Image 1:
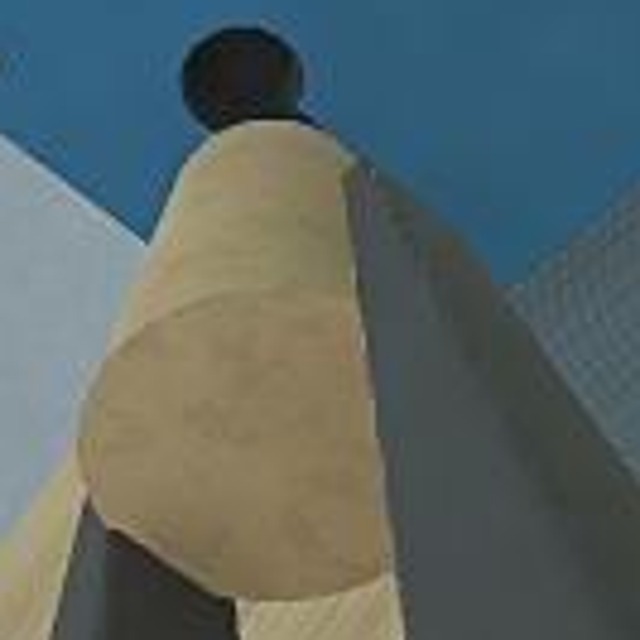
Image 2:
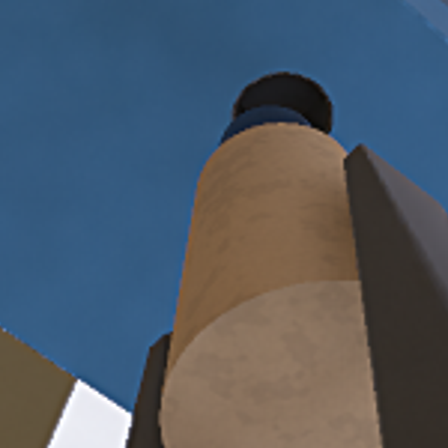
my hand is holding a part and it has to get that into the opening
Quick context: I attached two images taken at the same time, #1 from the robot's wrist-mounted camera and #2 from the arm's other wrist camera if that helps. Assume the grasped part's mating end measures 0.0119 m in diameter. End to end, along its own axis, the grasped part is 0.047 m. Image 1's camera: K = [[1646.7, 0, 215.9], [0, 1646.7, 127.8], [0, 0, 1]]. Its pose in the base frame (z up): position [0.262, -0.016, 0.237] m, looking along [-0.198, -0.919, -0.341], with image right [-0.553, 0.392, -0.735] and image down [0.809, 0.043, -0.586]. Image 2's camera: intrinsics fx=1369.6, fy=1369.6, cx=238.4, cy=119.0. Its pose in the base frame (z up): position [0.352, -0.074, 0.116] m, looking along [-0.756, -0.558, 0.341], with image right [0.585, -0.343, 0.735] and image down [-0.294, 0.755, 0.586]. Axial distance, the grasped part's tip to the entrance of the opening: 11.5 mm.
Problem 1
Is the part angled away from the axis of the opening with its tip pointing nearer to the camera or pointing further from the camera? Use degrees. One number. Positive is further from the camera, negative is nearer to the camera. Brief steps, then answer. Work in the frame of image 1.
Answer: Tip at (271, 155)
30 mm back along its center line: (272, 325)
If it were straight, that would be at (292, 331)
The difference has a component of 7.6 px nearer to the camera
At about 9.85 px/mm, that's 7.6 / 9.85 = 0.8 mm
Its rear end leans asin(0.8 / 30) = 2° that way, so its tip points further from the camera
Answer: +2
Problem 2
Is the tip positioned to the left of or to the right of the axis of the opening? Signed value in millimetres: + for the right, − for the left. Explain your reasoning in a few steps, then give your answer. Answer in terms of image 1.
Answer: Tip at (271, 155), opening at (241, 82)
Gap along the axis ≈ 11.5 mm
Pushed straight in, it lands at (264, 101)
Its miss has a component of 20.8 px to the right
Scale that way ≈ 9.51 px/mm
Offset = 20.8 / 9.51 = 2.2 mm
Answer: +2.2
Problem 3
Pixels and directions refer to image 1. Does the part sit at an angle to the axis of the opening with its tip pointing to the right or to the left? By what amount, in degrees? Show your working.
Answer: Tip at (271, 155)
30 mm back along its center line: (272, 325)
If it were straight, that would be at (292, 331)
The difference has a component of 19.3 px to the left
At about 12.01 px/mm, that's 19.3 / 12.01 = 1.6 mm
Its rear end leans asin(1.6 / 30) = 3° that way, so its tip points to the right
Answer: 3° right
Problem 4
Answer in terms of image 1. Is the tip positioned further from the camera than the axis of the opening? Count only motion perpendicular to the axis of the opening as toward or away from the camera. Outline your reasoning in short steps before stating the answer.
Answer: Image 1: tip at (271, 155), opening at (241, 82)
Image 2: tip at (267, 147), opening at (282, 118)
Let g be the gap along the axis, d the offset away from image 1's camera, and s the offset to the right in image 1
s ≈ 2.2 mm
In image 1 it looks 7.4 mm out along the axis: 0.45 g + 0.89 d - 0.01 s = 7.4
In image 2 it looks 3.2 mm out along the axis: 0.48 g - 0.88 d - 0.01 s = 3.2
Solving: g = 11.4 mm, d = 2.6 mm
Answer: yes
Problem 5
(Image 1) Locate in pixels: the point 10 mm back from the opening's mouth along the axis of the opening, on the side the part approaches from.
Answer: (246, 127)
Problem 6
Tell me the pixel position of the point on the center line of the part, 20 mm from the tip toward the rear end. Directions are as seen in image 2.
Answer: (287, 242)
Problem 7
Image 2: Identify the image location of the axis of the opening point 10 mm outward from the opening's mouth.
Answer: (287, 157)
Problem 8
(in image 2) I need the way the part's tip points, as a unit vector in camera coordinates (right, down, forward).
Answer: [-0.09, -0.49, 0.87]
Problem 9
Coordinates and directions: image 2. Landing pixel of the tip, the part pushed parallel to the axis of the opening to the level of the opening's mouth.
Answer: (263, 102)
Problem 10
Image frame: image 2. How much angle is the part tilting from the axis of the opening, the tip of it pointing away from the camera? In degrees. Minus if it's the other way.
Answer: -1
